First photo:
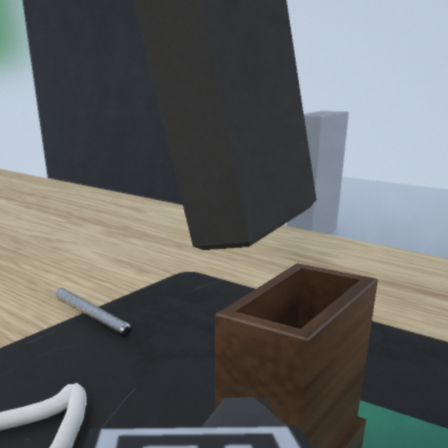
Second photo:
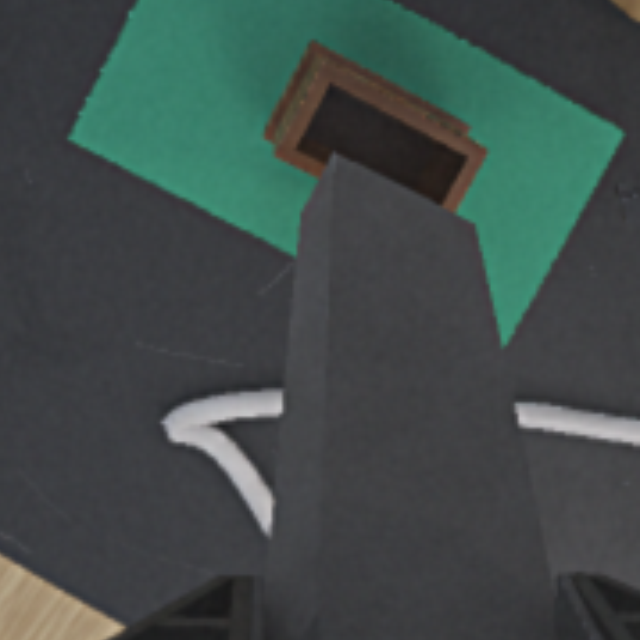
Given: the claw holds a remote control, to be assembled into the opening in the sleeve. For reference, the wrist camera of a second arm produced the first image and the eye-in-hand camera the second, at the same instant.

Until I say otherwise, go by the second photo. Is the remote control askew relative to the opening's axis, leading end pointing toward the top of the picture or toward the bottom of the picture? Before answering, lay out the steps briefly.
Leading end at (388,215)
50 mm back along its center line: (396,335)
If it were straight, that would be at (415,268)
The difference has a component of 69.0 px toward the bottom of the picture
At about 6.16 px/mm, that's 69.0 / 6.16 = 11.2 mm
Its rear end leans asin(11.2 / 50) = 13° that way, so its leading end points toward the top of the picture
Final answer: up
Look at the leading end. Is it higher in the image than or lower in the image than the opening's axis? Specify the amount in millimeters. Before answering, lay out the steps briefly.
Leading end at (388,215), opening at (382,153)
Gap along the axis ≈ 15.7 mm
Pushed straight in, it lands at (381,202)
Its miss has a component of 49.6 px toward the bottom of the picture
Scale that way ≈ 4.79 px/mm
Offset = 49.6 / 4.79 = 10.4 mm
Final answer: 10.4 mm lower
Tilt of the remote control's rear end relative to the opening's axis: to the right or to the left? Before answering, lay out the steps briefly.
Leading end at (388,215)
50 mm back along its center line: (396,335)
If it were straight, that would be at (415,268)
The difference has a component of 16.8 px to the left
At about 6.26 px/mm, that's 16.8 / 6.26 = 2.7 mm
Its rear end leans asin(2.7 / 50) = 3° that way, so its leading end points to the right
Final answer: left
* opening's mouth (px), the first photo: (301,294)
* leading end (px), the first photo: (259,228)
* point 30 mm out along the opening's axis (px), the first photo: (311,161)
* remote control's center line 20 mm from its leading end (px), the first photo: (241,135)
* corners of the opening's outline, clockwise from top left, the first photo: (235,311), (301,268), (360,279), (300,329)
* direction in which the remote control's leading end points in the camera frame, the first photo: [0.25, 0.90, 0.37]
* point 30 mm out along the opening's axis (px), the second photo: (395,172)
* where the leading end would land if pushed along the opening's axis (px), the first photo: (256,293)
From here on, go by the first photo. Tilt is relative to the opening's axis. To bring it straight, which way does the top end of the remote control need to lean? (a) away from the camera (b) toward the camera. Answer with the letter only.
b
